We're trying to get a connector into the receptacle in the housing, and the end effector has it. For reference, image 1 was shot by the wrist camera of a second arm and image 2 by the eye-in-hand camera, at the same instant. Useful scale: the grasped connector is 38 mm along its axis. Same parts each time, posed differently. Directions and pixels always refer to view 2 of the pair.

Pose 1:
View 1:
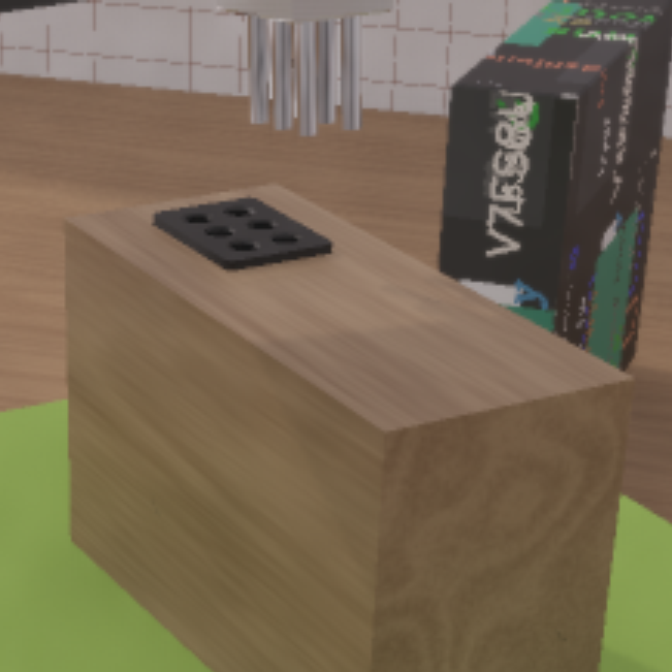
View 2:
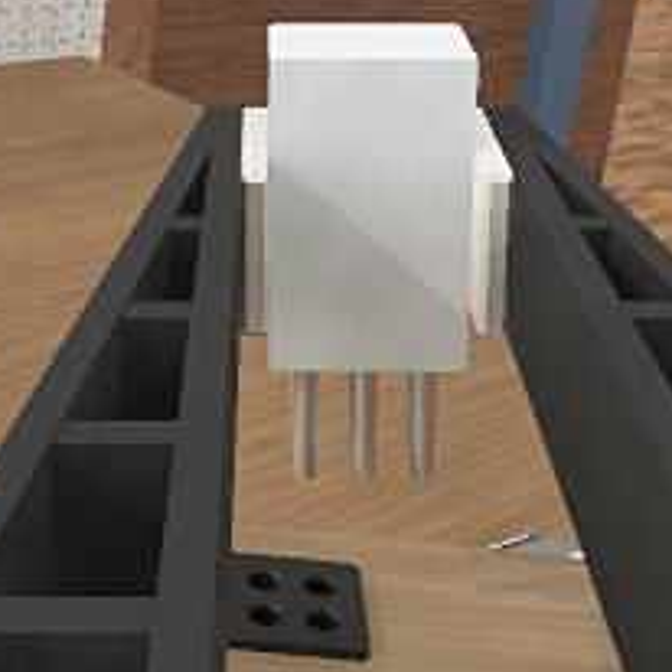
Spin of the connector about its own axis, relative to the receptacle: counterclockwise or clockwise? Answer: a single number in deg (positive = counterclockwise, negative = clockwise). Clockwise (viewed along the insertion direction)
-2
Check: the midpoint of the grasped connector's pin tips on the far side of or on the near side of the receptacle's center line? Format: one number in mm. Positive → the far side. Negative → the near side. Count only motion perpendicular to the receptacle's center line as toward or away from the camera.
4.2
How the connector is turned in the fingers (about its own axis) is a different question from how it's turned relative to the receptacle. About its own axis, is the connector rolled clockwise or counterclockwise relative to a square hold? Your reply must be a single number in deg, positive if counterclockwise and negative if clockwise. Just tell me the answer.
0
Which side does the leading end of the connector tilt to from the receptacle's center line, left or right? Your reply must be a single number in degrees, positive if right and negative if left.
7
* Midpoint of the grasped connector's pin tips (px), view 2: [361, 459]

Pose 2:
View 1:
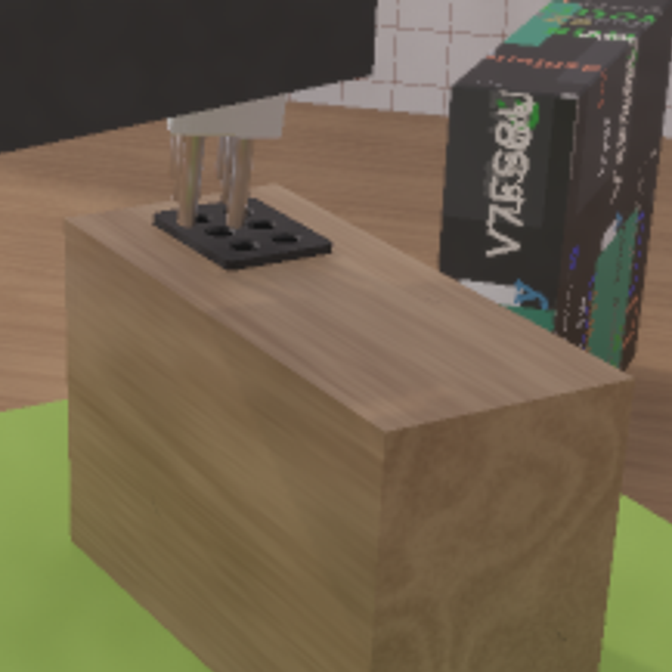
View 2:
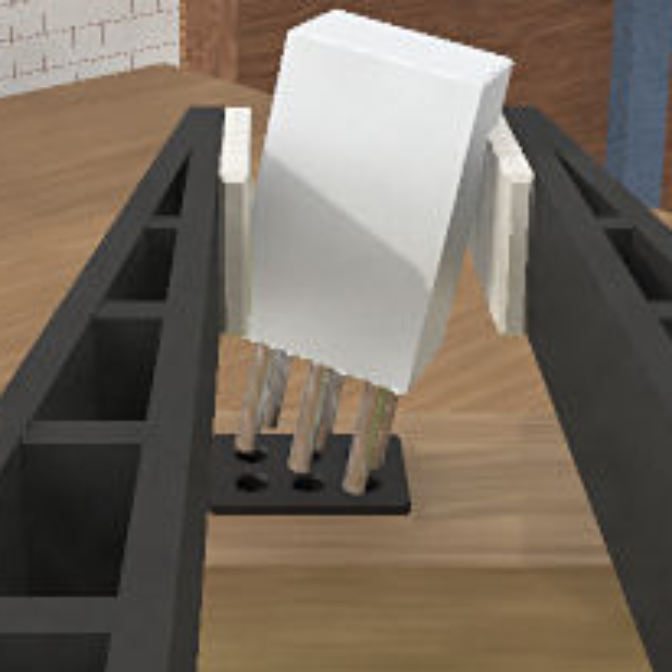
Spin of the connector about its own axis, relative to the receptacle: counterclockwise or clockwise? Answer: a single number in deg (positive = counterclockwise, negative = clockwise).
-21
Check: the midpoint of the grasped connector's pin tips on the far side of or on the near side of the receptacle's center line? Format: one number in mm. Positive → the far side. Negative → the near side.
-4.3
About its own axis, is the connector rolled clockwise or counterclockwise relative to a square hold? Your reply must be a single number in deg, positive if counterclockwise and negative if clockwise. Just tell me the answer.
-22
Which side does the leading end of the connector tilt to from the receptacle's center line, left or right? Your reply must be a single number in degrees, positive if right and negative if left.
-11
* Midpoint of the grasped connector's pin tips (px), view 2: [308, 454]

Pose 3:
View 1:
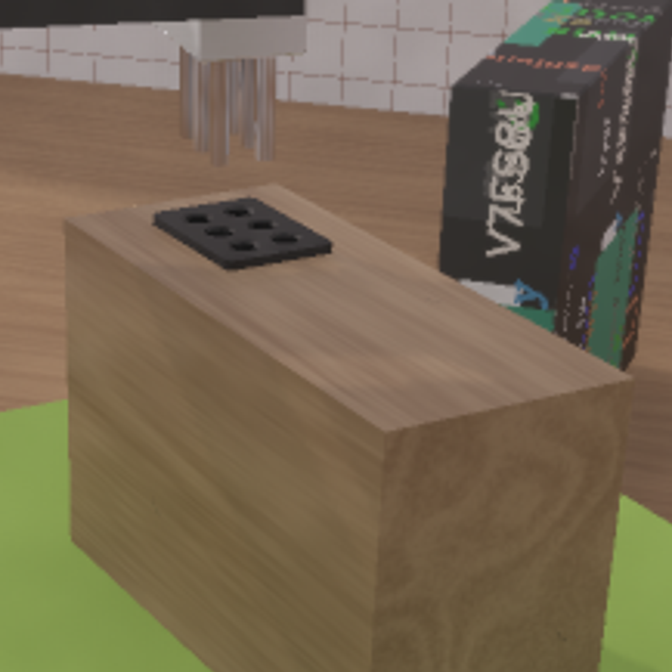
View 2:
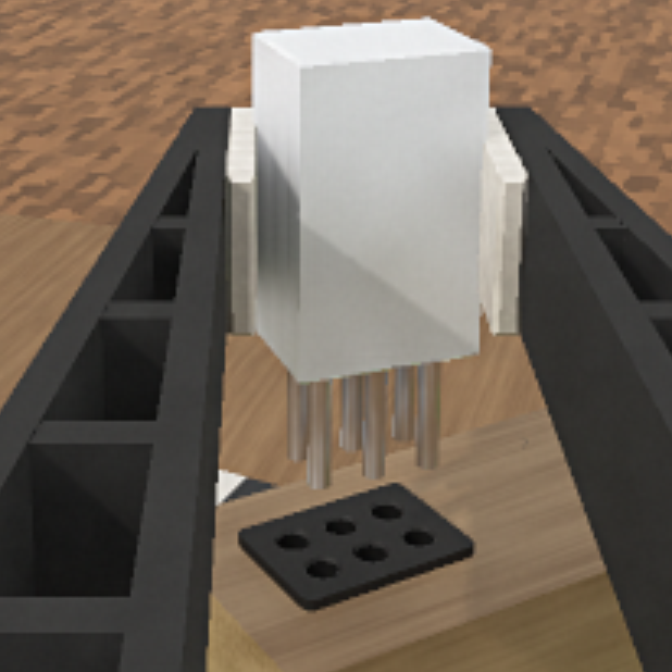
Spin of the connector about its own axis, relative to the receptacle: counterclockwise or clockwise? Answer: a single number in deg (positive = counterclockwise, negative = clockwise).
-10
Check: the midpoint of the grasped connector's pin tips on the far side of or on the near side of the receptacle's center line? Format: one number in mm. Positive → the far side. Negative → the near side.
-1.7
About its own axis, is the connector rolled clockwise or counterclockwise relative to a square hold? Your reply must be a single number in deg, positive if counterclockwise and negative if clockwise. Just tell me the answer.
19
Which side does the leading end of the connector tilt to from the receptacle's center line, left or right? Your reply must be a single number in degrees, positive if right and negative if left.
0
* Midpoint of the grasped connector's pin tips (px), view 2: [362, 459]

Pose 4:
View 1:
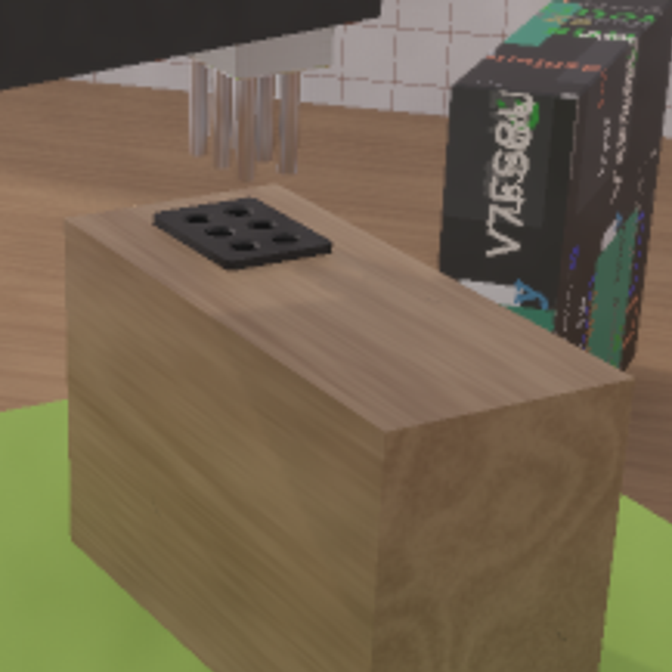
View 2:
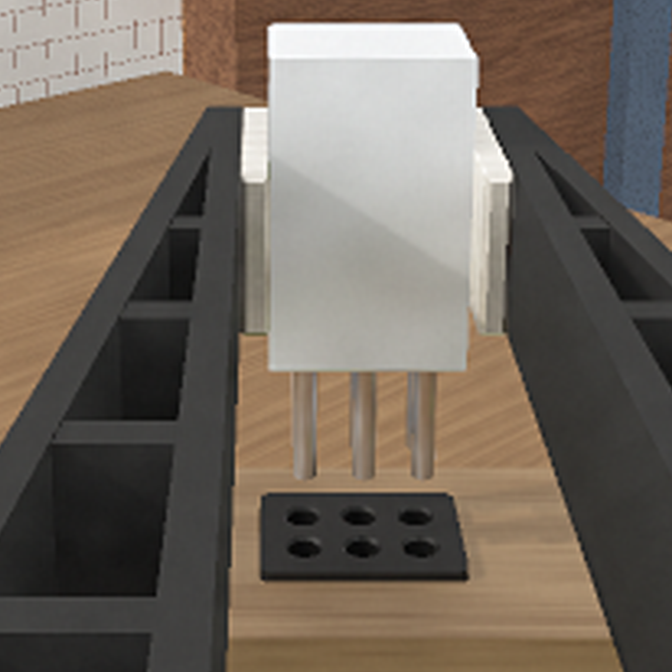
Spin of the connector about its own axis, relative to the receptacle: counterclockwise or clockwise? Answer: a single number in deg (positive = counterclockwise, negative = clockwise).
0
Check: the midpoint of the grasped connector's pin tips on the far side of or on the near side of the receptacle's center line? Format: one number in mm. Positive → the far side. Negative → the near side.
0.0
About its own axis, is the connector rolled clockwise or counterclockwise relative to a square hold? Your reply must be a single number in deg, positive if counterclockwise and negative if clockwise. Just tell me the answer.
0
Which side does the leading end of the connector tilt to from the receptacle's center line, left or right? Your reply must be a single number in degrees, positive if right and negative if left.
0
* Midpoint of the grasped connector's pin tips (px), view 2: [361, 459]

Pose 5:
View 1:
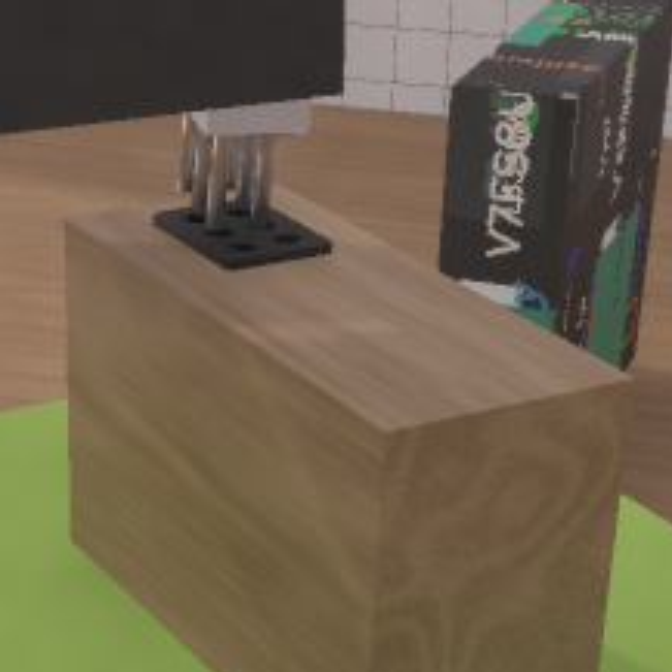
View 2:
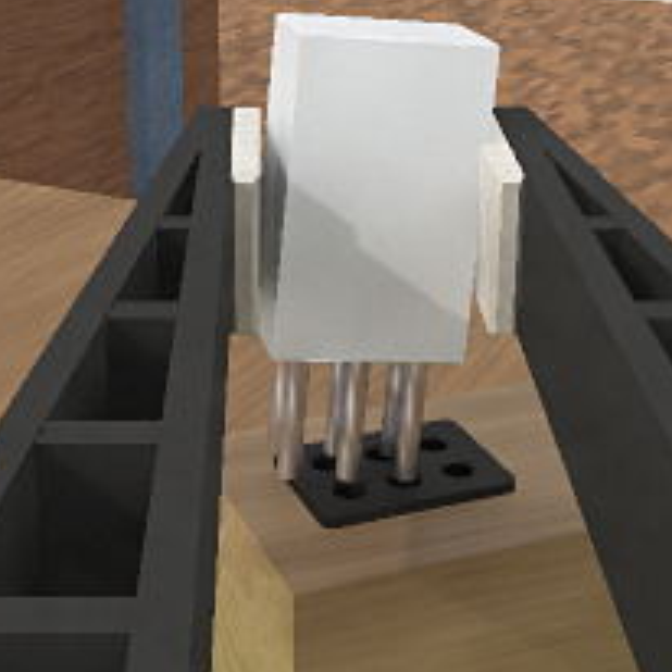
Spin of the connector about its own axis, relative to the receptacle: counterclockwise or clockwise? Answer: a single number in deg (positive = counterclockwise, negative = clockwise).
-10
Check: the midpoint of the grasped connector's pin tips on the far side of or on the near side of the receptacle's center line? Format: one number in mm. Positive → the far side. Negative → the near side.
-1.7
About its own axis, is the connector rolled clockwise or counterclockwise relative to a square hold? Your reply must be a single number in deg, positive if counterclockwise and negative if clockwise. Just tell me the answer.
10
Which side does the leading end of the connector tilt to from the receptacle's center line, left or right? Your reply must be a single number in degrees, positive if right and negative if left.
-5
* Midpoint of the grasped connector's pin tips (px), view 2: [340, 463]

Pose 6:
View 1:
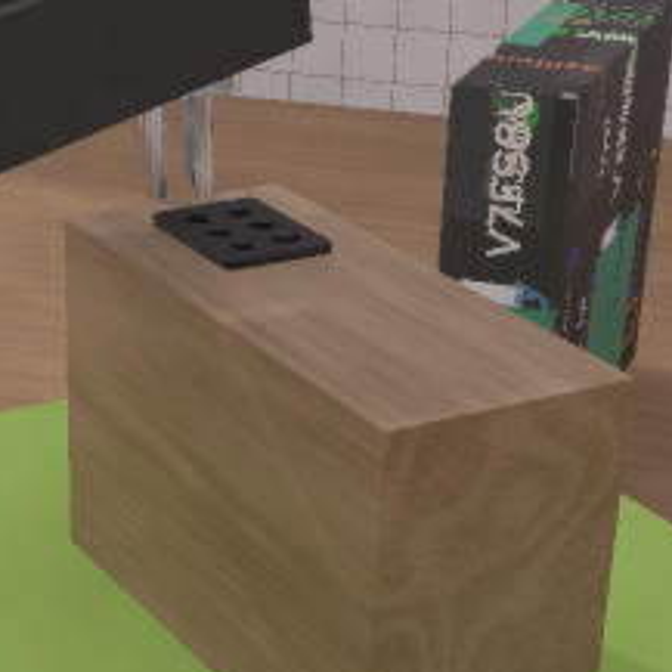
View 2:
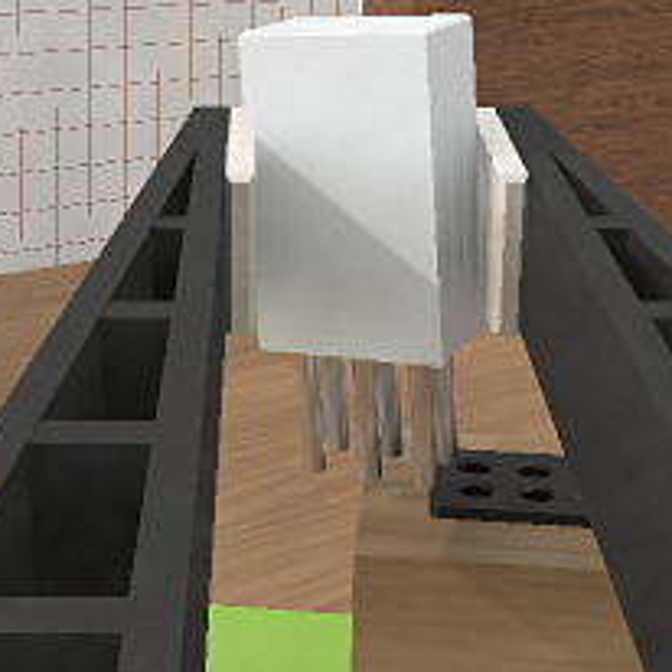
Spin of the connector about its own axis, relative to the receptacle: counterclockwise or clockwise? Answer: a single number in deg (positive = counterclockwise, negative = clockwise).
-19
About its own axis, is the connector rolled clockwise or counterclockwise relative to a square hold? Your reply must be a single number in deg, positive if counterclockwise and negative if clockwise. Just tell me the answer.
-26
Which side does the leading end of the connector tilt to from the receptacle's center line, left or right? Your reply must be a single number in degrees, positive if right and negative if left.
5
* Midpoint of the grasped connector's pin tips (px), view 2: [381, 464]
